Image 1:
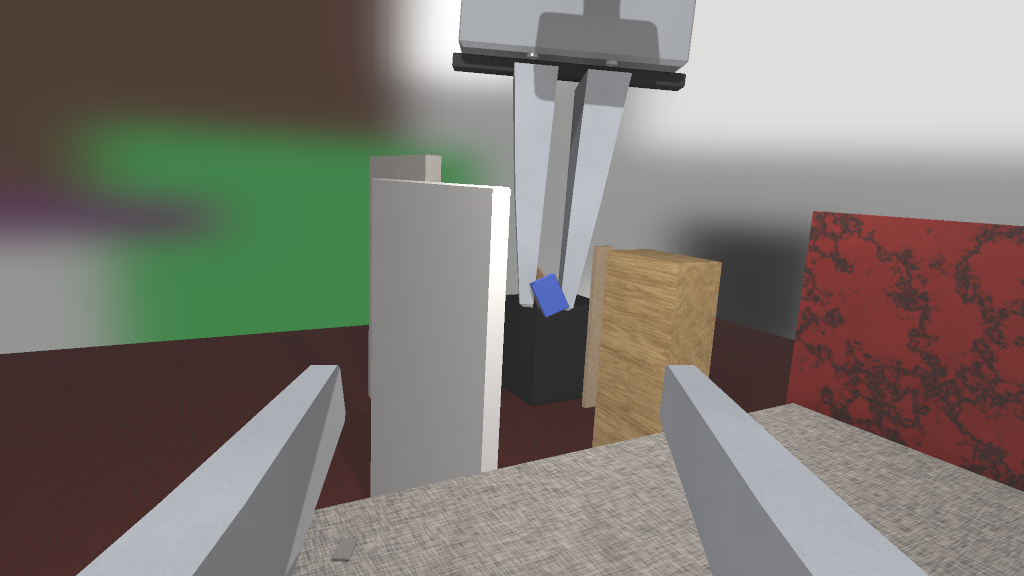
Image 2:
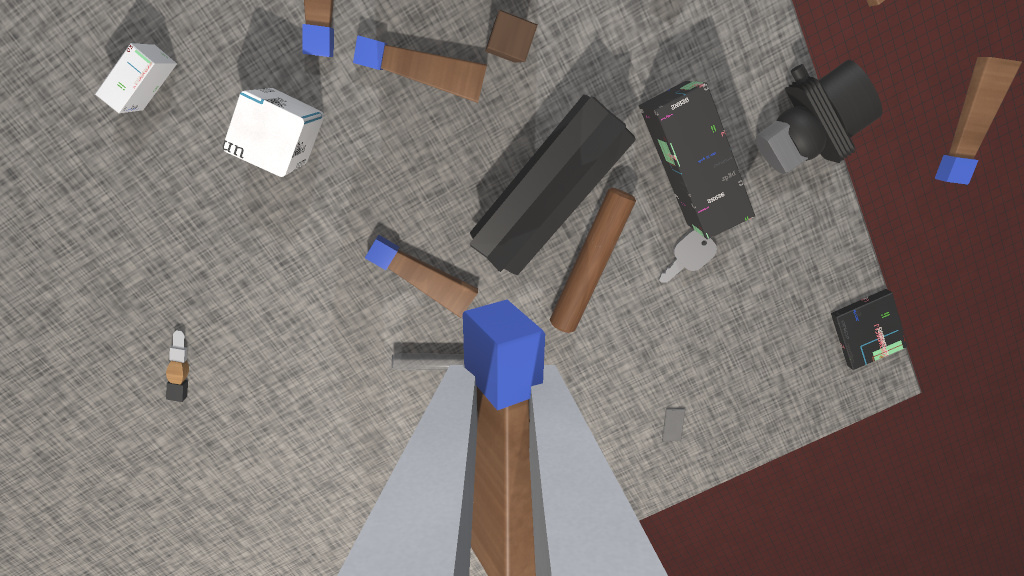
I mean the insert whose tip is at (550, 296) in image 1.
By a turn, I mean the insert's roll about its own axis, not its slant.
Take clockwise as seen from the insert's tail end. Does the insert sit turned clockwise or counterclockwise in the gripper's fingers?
Clockwise
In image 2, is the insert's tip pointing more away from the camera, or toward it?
Toward
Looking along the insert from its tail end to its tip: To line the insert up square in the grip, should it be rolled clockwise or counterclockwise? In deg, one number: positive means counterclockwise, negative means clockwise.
+29
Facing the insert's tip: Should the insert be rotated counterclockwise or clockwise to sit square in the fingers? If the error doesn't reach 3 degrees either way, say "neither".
Clockwise
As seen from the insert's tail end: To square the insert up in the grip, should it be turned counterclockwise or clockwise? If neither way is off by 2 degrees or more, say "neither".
Counterclockwise
